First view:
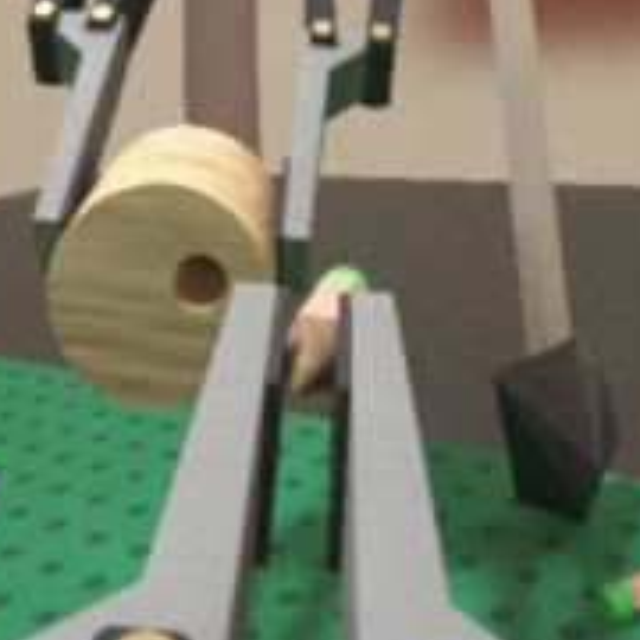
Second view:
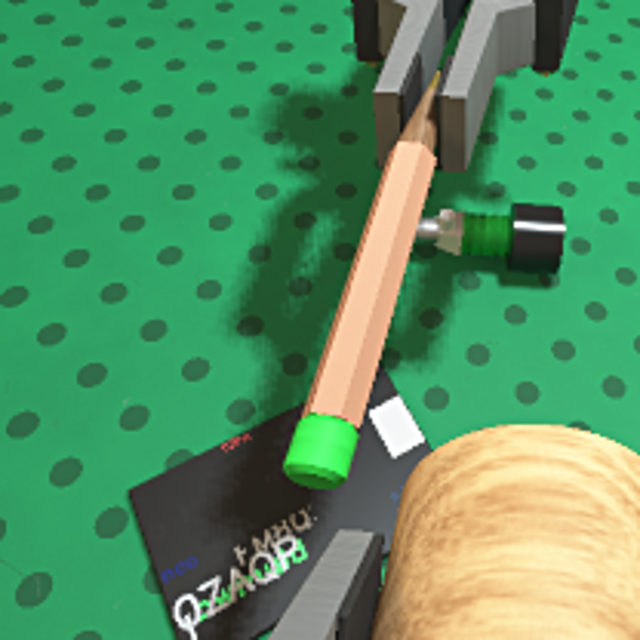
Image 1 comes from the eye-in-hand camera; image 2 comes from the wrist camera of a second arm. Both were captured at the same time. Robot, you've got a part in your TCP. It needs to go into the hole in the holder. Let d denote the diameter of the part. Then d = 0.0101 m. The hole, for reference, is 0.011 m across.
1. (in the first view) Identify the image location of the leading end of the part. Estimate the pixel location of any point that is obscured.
[343, 296]

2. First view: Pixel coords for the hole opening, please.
[200, 282]

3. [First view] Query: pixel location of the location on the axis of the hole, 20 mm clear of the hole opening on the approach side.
[182, 338]

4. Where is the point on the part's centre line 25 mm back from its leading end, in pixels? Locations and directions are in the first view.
[335, 313]

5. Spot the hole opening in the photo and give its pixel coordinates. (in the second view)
[488, 503]

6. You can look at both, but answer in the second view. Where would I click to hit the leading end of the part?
[312, 481]

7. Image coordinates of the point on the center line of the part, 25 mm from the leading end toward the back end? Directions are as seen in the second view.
[358, 333]

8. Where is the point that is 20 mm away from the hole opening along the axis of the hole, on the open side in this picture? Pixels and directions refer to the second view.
[500, 400]

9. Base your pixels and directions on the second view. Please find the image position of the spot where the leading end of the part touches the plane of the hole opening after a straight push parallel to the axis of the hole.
[309, 489]

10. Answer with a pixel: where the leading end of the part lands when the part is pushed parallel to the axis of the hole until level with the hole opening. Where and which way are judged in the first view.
[343, 292]

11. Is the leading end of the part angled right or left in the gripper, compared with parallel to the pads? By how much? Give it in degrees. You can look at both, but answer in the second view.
5 deg left

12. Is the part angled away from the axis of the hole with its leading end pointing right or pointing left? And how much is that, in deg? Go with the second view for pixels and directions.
1 deg left

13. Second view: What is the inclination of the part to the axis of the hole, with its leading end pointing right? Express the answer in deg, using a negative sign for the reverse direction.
-1

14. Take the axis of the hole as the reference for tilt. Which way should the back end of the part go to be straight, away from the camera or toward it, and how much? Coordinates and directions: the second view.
Away from the camera, 20 degrees.

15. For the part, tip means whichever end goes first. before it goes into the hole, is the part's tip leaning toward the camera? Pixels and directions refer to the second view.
no

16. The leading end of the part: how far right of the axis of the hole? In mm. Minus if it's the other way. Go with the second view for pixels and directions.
-27.5

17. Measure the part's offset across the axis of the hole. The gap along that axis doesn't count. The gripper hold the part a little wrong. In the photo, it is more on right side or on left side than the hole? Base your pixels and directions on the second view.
Left side

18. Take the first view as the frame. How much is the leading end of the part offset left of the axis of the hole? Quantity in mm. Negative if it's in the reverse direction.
-27.8

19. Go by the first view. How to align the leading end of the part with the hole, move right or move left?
Left
